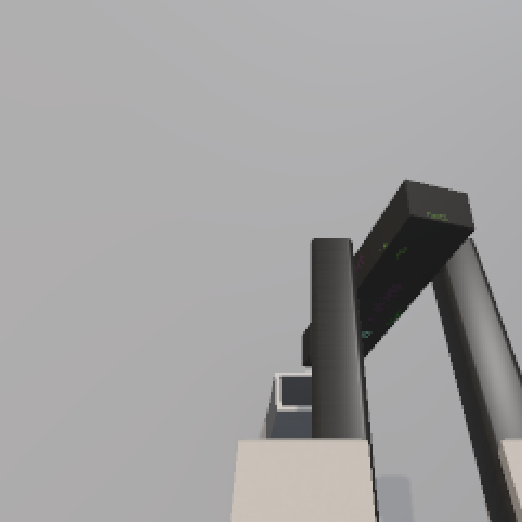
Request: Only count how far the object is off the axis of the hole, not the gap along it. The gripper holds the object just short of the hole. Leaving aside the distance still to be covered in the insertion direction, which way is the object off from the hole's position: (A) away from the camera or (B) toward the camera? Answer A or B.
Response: B
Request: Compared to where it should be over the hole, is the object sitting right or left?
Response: right
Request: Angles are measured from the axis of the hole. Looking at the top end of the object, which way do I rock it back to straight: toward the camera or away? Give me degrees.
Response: Toward the camera, 5°
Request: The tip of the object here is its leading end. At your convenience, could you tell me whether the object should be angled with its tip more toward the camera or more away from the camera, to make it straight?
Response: Away
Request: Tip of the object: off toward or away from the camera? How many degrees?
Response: Toward, 5°
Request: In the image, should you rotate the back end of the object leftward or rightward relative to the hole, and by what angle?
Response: Leftward, 10°
